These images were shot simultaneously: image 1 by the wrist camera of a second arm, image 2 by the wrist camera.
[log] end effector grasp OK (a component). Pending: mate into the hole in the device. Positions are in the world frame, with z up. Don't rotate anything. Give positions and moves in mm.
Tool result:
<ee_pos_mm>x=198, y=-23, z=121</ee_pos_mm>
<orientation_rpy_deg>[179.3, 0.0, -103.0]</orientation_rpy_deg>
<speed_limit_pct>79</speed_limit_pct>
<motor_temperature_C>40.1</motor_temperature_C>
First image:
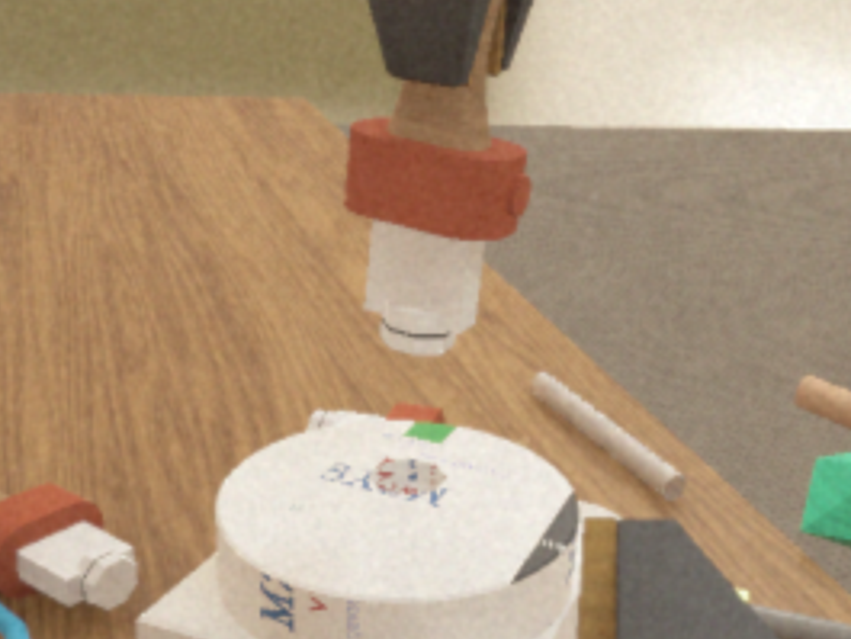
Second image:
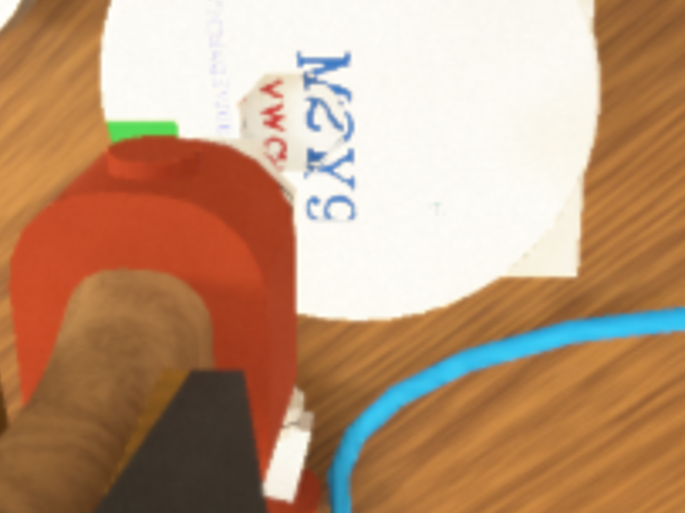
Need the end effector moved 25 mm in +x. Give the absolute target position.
x=223, y=-23, z=121
